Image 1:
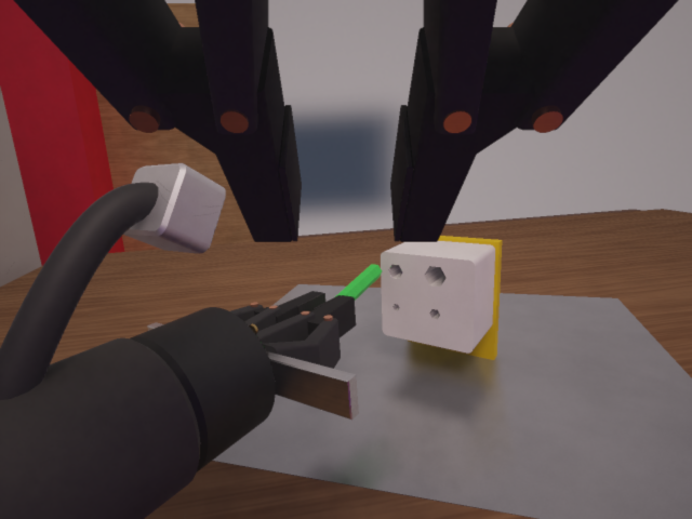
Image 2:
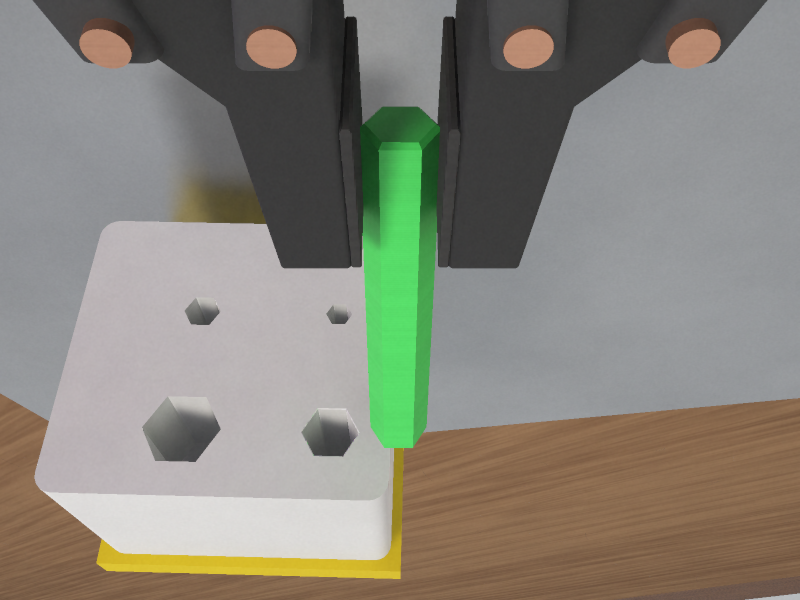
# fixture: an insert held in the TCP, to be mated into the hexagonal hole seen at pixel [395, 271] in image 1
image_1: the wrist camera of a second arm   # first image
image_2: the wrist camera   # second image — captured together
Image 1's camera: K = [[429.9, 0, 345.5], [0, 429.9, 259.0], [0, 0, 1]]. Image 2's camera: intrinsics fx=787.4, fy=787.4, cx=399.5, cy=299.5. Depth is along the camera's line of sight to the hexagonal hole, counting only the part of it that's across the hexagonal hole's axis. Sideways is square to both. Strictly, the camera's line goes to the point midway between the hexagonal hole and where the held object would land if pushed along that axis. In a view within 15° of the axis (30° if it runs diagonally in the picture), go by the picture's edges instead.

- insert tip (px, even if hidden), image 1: (376, 269)
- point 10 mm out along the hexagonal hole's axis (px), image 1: (389, 275)
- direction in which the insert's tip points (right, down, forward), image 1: [0.53, -0.42, 0.74]
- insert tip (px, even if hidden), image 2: (398, 428)
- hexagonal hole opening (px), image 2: (330, 431)
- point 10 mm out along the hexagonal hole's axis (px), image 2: (326, 412)
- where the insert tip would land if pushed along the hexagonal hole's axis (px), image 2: (398, 436)
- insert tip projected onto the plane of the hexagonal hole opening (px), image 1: (378, 268)

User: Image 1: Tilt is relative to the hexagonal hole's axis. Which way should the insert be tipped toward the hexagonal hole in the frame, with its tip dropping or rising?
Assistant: dropping

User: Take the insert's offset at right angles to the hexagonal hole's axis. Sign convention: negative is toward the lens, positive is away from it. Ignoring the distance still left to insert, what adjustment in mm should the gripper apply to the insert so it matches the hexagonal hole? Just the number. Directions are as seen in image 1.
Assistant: -11.6

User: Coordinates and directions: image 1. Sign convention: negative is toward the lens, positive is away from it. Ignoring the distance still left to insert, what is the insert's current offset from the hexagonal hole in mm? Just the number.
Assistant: 11.6

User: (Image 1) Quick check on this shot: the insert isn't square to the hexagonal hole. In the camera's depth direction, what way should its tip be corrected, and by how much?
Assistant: Away from the camera, 6.1°

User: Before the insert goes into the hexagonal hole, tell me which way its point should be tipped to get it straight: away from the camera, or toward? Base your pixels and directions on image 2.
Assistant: Away

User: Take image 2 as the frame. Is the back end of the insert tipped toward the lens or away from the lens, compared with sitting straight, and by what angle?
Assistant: Away from the lens, 11.6°
